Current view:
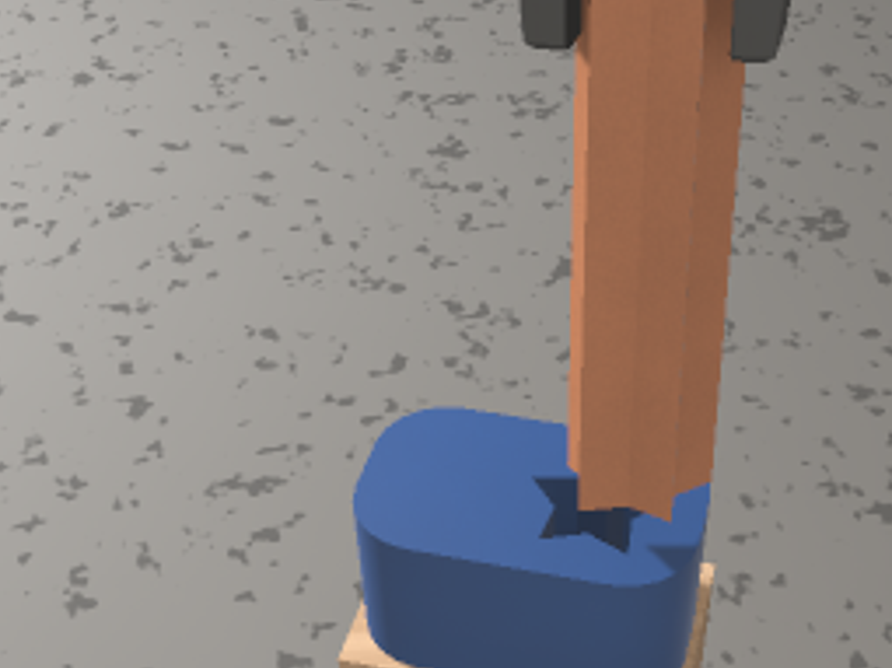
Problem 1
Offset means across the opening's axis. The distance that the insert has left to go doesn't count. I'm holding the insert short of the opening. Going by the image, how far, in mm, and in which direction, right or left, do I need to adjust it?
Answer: 6.1 mm, left
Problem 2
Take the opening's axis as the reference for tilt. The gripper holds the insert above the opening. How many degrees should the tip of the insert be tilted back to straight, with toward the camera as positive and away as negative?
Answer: -13.4°
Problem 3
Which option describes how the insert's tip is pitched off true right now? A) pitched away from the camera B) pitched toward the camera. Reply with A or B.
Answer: B
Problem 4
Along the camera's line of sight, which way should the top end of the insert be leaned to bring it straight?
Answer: Toward the camera
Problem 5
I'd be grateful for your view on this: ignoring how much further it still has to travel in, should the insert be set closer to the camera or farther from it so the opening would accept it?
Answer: farther
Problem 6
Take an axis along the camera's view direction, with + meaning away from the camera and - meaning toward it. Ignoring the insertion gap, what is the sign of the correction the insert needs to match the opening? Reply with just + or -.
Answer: +
